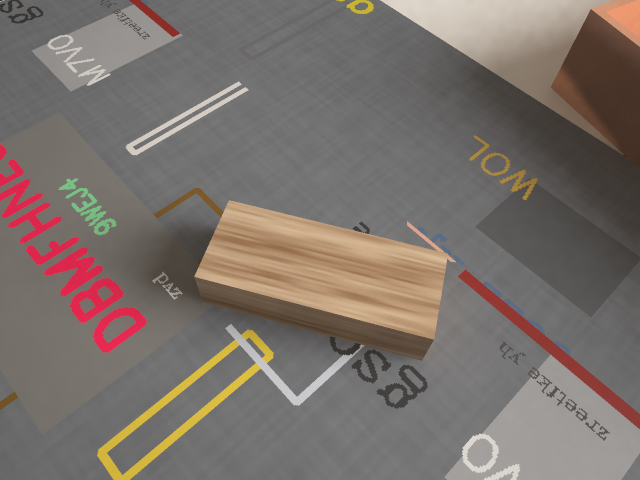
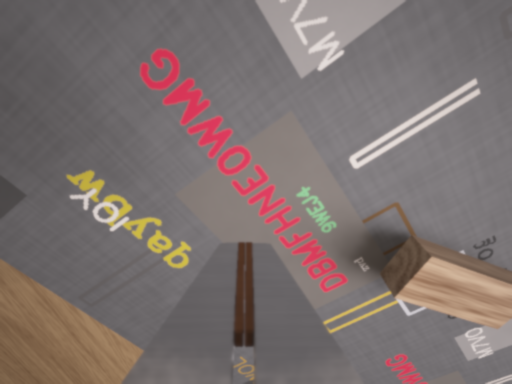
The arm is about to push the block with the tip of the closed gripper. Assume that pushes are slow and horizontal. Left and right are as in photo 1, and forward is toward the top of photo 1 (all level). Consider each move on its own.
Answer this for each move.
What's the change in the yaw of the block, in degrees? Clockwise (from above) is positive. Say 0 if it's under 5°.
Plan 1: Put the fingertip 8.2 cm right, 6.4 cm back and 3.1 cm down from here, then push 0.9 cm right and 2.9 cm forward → 20
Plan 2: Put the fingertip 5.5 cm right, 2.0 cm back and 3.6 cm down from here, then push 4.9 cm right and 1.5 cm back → 0
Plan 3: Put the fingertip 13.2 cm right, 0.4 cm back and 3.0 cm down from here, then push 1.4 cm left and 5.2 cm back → -34
